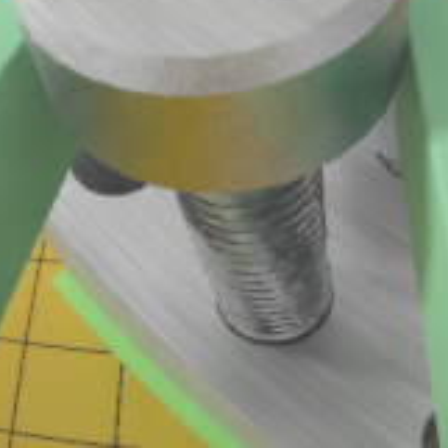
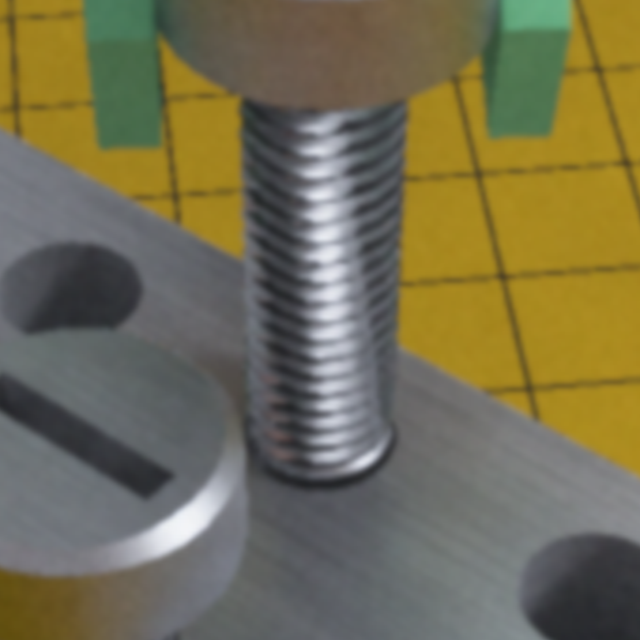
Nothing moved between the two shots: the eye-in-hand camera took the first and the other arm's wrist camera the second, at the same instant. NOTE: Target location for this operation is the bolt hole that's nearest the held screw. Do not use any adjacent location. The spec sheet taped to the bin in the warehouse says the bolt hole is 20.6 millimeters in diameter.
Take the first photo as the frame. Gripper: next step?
It's lined up and straight, so push it straight in.

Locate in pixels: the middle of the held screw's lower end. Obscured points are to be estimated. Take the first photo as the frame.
[273, 293]

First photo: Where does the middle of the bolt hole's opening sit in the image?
[274, 294]

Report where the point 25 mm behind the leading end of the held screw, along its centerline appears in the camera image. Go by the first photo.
[259, 231]

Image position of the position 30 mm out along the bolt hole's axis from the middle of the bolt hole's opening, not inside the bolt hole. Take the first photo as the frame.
[258, 219]

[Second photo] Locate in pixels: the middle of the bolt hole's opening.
[319, 434]

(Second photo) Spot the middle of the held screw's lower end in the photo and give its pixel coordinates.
[319, 427]

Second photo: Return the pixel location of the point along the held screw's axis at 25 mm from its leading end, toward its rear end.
[321, 288]

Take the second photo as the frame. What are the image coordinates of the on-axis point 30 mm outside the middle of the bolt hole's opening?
[320, 265]

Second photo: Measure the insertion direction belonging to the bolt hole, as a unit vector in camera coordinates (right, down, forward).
[-0.01, 0.63, 0.78]

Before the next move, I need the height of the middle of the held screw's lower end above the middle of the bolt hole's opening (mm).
1 mm

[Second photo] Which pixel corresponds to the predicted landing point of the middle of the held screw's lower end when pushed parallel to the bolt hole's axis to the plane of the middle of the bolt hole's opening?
[319, 433]

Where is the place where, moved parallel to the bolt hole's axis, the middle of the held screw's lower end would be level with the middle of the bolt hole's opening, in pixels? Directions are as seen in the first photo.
[274, 295]
